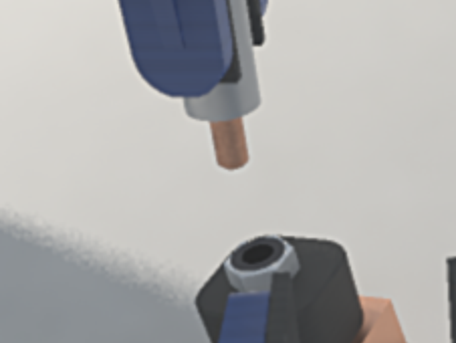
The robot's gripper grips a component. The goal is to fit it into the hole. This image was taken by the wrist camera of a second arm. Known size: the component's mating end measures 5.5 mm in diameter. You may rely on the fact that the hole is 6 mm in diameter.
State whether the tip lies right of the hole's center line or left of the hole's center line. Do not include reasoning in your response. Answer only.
Right
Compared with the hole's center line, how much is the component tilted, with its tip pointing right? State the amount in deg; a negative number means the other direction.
-8
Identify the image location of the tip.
[233, 164]
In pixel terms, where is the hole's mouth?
[257, 254]
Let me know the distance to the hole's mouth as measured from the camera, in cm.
19.1 cm
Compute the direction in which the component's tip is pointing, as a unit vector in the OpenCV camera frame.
[0.06, 0.82, 0.58]
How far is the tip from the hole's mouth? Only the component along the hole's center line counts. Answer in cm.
1.87 cm
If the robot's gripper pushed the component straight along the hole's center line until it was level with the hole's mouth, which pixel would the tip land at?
[264, 253]
